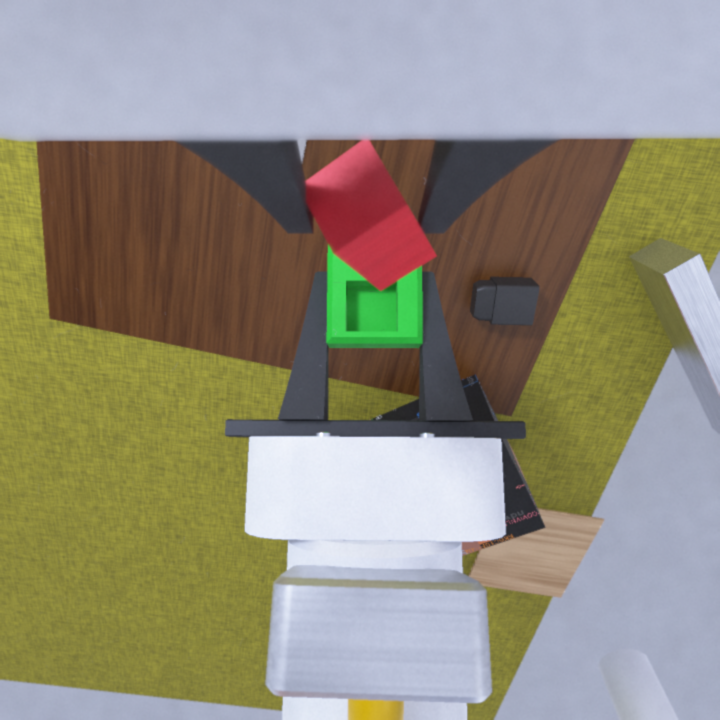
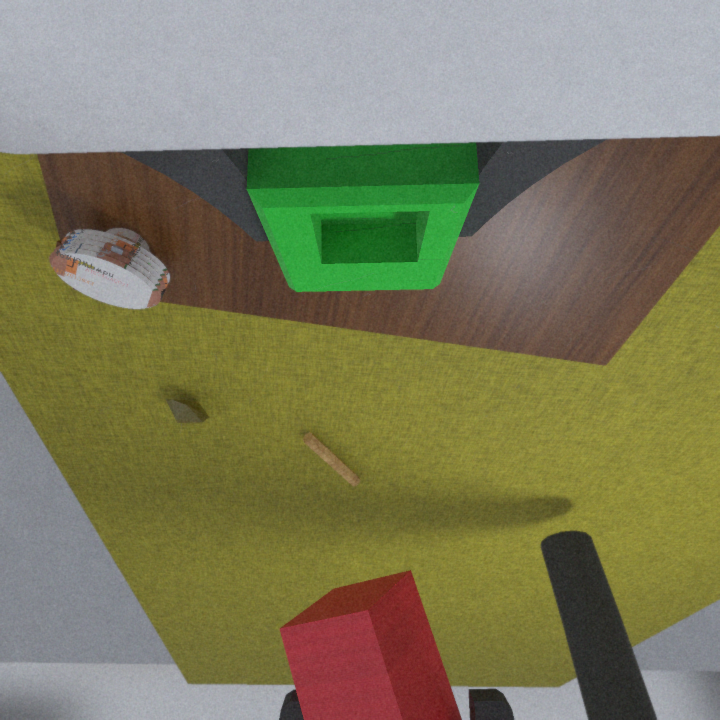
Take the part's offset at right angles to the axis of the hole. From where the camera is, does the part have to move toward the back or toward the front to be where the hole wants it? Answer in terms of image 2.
front

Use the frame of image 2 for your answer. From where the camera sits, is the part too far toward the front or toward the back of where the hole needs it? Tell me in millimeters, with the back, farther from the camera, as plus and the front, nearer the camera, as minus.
+1.8 mm

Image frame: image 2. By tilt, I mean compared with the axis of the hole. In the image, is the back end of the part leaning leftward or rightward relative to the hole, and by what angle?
Rightward, 18°

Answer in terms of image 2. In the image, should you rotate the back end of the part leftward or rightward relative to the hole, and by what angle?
Leftward, 18°

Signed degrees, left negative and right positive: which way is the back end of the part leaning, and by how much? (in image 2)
+18°

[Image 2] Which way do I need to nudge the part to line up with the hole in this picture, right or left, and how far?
Right, 4.3 mm

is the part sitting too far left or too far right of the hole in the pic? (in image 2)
too far left
